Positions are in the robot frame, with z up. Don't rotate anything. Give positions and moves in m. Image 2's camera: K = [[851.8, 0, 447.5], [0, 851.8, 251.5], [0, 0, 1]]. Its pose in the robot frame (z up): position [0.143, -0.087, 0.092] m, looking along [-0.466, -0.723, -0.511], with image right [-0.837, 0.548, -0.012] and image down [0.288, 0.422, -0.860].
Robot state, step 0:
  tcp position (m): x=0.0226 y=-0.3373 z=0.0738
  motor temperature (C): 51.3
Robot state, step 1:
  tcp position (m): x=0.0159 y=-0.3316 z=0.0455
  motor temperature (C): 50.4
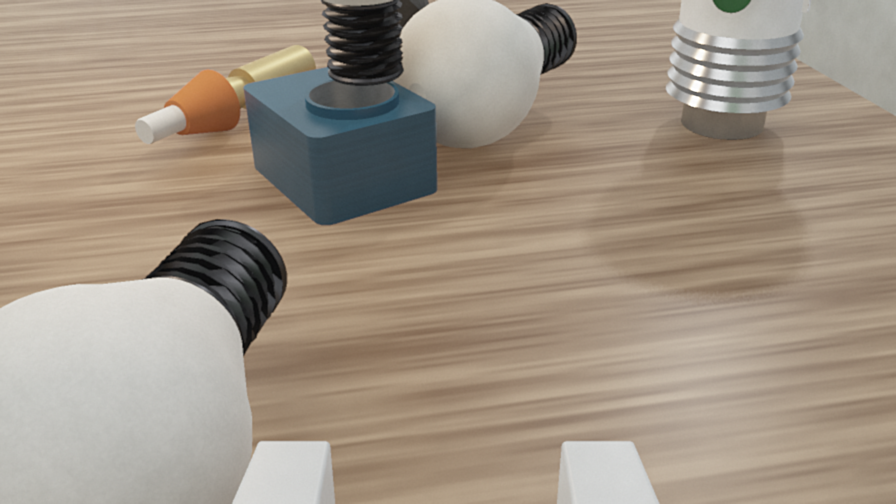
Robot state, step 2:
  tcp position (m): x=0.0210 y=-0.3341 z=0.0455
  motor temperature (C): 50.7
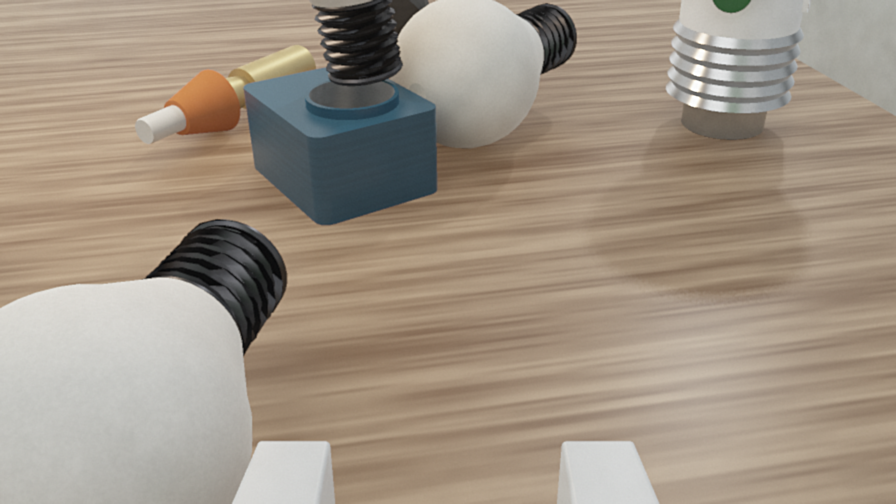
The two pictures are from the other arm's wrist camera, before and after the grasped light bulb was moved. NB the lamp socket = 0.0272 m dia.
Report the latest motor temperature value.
50.7 C
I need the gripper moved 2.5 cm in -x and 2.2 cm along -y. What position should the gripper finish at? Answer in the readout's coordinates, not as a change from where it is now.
x=-0.0040 y=-0.3561 z=0.0455
